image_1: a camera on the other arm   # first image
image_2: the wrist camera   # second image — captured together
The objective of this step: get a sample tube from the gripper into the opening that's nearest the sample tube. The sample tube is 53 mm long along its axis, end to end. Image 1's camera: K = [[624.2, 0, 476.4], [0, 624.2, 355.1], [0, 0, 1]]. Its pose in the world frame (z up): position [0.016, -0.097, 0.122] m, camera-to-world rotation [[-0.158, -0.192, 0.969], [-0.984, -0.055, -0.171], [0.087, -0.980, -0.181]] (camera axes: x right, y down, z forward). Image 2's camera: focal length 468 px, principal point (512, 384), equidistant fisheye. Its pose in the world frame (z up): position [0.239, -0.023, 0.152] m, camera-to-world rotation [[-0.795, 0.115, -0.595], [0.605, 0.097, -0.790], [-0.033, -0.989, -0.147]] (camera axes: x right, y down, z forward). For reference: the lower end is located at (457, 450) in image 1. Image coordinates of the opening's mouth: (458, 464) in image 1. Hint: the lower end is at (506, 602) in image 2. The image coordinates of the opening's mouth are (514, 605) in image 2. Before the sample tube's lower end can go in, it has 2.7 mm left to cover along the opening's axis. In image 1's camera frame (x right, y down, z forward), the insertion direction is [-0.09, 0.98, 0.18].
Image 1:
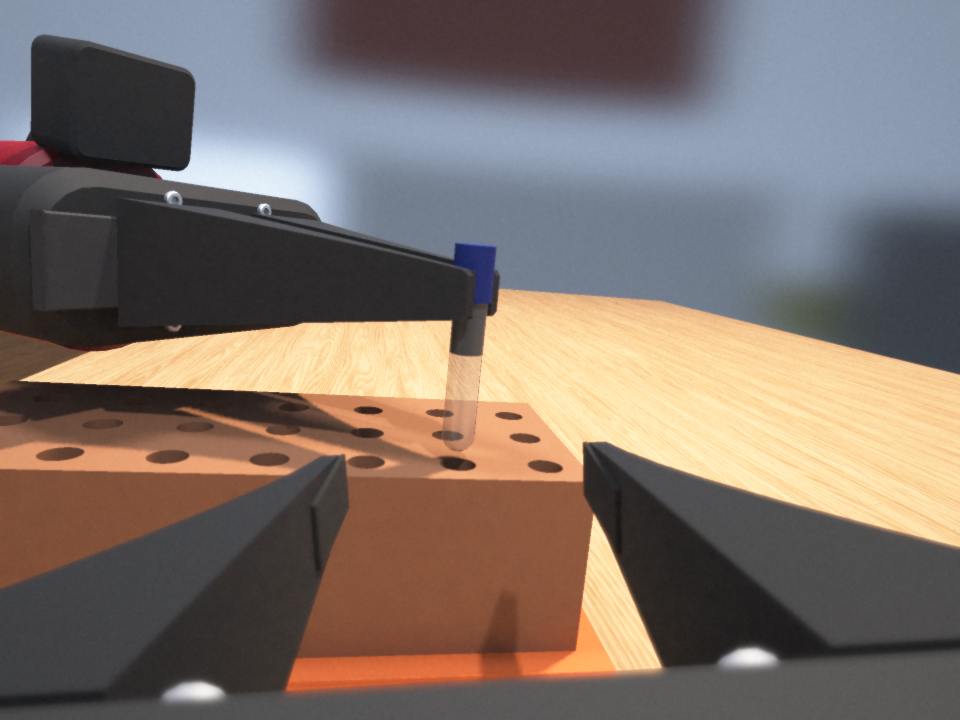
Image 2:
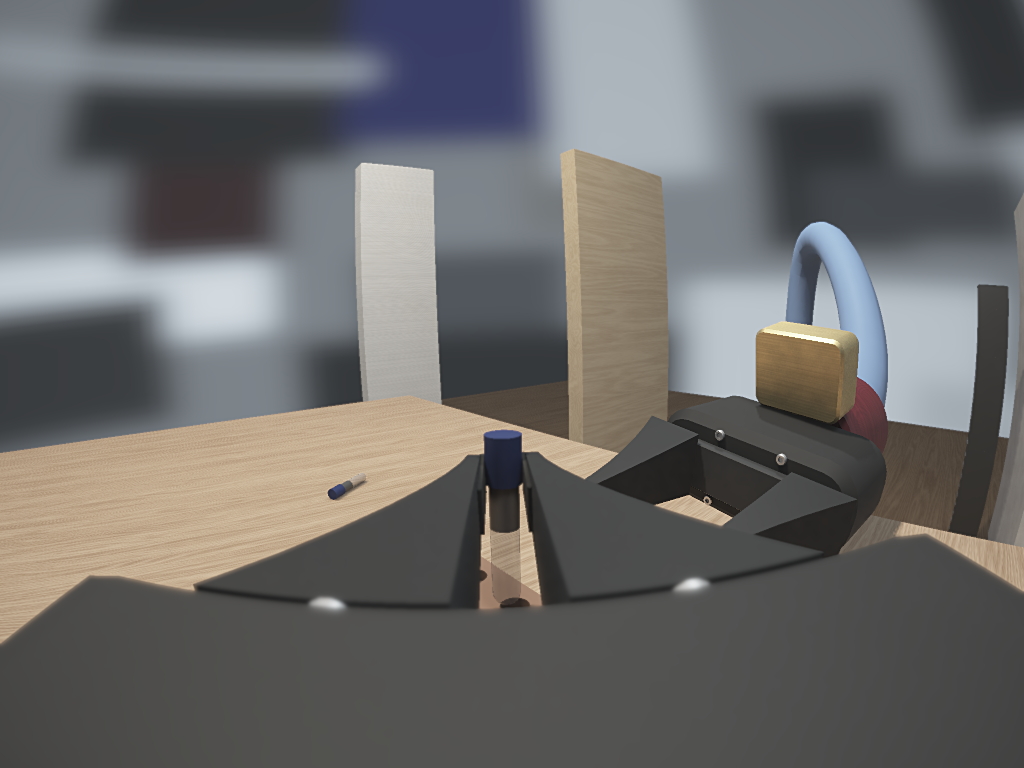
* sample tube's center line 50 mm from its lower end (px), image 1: (474, 257)
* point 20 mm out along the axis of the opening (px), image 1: (464, 388)
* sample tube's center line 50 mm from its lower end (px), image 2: (502, 445)
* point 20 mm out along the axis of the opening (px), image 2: (512, 550)
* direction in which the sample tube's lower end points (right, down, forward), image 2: [0.02, 0.99, 0.13]
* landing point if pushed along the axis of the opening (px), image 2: (507, 609)
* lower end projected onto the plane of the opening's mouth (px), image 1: (456, 460)
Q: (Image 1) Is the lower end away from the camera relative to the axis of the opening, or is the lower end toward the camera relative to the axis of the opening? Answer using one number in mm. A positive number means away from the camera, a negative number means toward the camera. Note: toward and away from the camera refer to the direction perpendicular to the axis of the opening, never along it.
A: +3
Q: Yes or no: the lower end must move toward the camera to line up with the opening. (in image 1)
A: yes
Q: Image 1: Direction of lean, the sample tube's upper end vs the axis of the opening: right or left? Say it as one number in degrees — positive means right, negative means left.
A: 0
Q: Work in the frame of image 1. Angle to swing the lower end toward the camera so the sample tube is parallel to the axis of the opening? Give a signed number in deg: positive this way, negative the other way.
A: +1
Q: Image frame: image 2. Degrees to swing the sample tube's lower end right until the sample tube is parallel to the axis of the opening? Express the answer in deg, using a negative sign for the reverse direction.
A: +1
